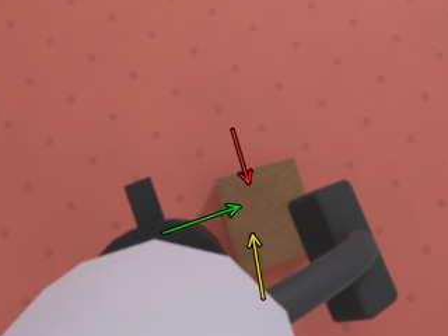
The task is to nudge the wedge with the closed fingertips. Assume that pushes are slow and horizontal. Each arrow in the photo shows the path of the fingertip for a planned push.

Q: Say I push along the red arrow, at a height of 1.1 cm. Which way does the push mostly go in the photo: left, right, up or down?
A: down

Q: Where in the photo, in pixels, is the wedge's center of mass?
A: (257, 216)

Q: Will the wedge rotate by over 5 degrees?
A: No
